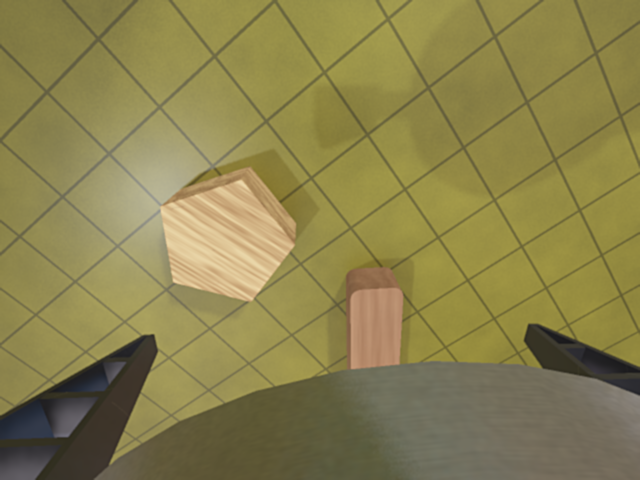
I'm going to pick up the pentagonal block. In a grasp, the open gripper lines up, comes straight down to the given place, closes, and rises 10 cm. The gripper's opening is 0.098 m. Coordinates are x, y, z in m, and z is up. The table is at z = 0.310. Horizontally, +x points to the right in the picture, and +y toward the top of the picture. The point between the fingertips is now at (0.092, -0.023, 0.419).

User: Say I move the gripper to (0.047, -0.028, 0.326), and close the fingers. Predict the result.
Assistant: It's held firmly, and lifts cleanly.

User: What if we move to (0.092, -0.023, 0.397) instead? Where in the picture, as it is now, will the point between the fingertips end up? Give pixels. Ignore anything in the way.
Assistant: (337, 293)

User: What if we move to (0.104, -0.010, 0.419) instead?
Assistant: (394, 292)

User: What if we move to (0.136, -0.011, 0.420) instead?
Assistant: (519, 295)

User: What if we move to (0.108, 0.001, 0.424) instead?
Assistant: (420, 264)

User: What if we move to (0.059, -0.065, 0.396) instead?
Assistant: (245, 392)

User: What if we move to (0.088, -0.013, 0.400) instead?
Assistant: (324, 270)

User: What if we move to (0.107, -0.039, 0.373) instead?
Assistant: (369, 294)
